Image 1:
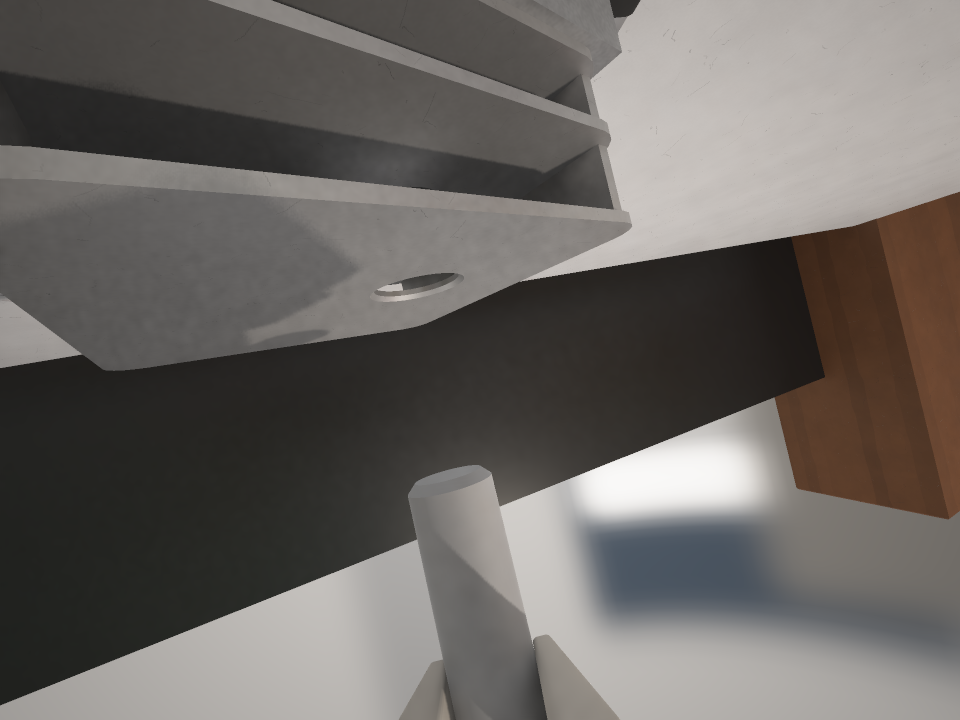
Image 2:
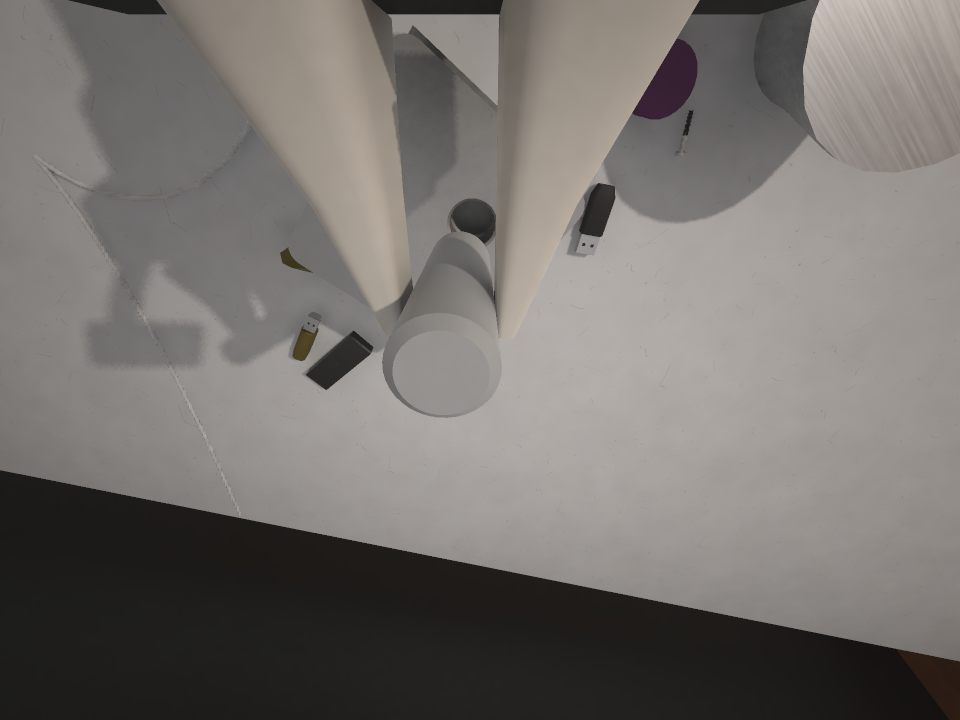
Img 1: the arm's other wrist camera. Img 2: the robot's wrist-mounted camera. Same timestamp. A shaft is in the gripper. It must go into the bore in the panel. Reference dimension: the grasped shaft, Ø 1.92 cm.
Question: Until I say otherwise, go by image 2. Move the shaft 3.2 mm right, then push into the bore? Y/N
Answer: No. Tilt the shaft's back end 6.6° away from the camera, pivoting on its leading end. Then make that move, and slide it straight in.
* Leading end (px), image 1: (448, 474)
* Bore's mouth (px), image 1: (418, 288)
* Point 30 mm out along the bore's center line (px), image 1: (449, 417)
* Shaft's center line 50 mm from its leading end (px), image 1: (502, 712)
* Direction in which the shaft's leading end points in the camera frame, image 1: [-0.24, -0.96, 0.12]
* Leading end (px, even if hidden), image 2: (460, 260)
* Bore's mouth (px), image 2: (472, 225)
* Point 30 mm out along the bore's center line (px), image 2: (471, 248)
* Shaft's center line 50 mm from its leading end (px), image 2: (451, 315)
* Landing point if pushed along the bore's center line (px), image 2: (464, 225)
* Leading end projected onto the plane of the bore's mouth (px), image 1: (404, 291)

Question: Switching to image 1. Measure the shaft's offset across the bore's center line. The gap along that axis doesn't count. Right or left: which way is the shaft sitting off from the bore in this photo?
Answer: left
